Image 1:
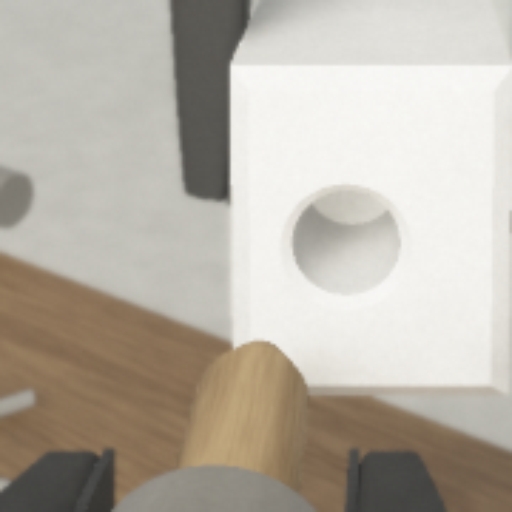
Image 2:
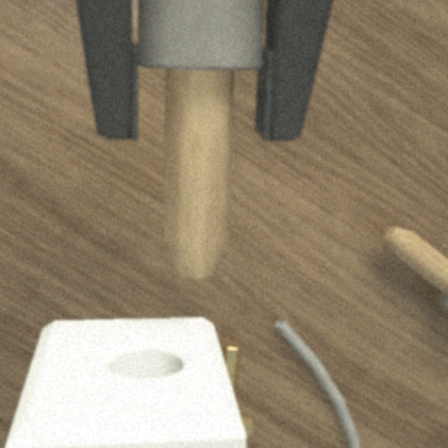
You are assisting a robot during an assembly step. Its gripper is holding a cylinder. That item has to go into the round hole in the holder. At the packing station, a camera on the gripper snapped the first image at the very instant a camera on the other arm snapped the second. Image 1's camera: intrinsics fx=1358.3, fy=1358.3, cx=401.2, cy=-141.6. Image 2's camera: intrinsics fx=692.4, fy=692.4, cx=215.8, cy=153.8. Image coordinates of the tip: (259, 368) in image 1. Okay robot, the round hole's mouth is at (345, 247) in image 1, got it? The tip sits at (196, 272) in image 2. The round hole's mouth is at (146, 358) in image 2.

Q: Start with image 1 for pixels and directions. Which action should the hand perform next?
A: Shift the cylinder 7 mm right and 9 mm toward the camera. Then slide it straight in.
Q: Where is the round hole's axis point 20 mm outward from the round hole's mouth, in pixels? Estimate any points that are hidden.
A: (338, 331)
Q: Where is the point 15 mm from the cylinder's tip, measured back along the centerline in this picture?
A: (243, 448)
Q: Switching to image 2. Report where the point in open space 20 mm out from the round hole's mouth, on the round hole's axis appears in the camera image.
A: (147, 234)
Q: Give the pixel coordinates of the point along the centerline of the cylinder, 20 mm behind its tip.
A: (198, 154)
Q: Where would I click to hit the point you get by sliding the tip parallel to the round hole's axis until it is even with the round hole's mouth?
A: (194, 335)
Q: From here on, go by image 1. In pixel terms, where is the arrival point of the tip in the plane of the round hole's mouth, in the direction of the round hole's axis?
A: (269, 318)
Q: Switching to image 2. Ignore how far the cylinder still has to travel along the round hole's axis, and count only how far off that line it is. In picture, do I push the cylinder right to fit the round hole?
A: No
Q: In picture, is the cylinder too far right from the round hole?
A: Yes
